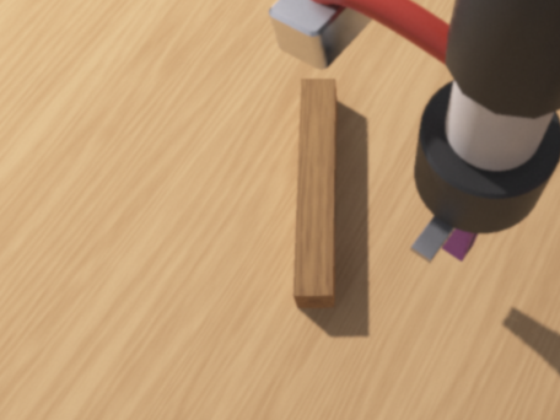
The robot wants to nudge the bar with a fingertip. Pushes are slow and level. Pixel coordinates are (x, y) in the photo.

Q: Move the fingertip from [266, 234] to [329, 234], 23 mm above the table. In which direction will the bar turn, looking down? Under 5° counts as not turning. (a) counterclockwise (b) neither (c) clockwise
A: a
